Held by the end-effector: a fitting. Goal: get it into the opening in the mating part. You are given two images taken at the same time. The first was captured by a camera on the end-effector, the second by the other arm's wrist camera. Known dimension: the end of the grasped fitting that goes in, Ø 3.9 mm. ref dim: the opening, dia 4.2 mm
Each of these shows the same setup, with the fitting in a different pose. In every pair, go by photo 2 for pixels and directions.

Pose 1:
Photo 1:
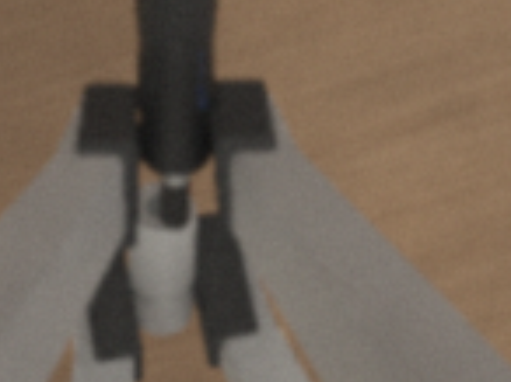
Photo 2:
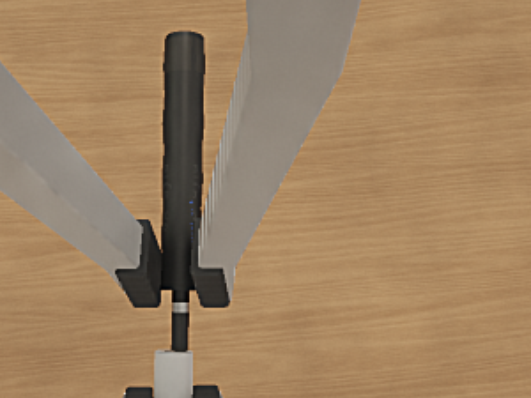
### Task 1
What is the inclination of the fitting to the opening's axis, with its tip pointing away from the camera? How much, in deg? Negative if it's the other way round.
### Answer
0

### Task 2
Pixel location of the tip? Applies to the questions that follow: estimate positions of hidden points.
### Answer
(179, 351)

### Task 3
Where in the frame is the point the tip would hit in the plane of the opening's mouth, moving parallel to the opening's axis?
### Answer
(179, 351)

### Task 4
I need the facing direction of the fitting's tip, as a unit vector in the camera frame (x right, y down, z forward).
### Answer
[-0.01, 1.00, 0.07]

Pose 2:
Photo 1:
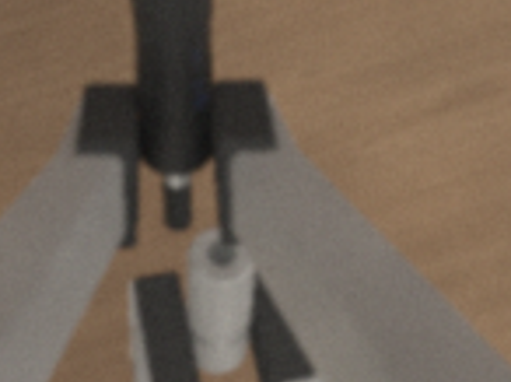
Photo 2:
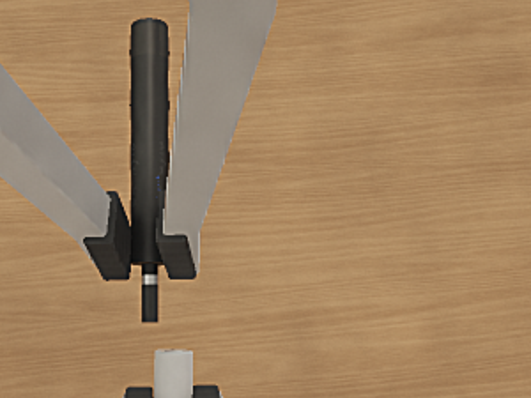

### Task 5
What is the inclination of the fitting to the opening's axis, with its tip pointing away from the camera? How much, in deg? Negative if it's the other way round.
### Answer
-4

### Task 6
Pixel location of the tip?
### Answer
(150, 323)

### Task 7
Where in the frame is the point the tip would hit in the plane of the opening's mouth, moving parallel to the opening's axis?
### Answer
(149, 349)

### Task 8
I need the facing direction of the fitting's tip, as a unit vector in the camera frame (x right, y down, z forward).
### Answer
[0.00, 1.00, -0.01]

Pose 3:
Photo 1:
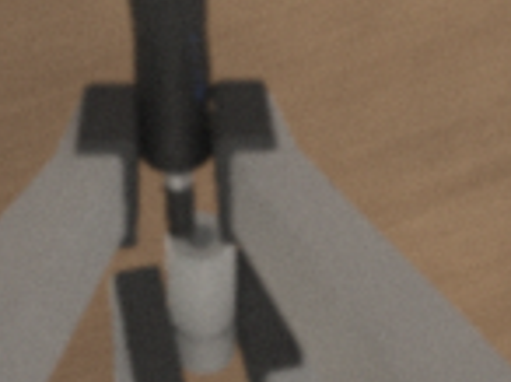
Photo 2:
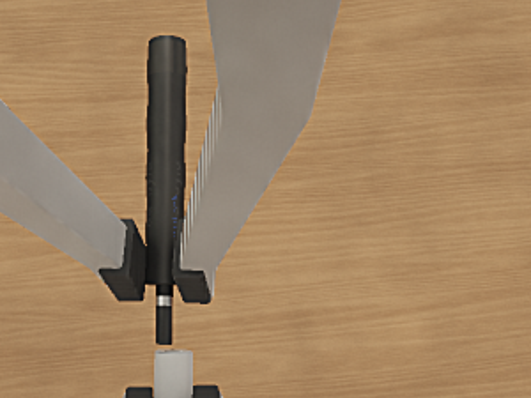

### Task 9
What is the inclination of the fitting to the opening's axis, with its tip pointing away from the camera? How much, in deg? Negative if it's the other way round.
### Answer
-3

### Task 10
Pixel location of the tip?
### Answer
(164, 344)

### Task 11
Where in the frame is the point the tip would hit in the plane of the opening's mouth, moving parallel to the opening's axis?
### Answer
(163, 350)

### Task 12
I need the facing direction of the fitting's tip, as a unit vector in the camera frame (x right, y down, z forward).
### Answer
[-0.01, 1.00, 0.02]
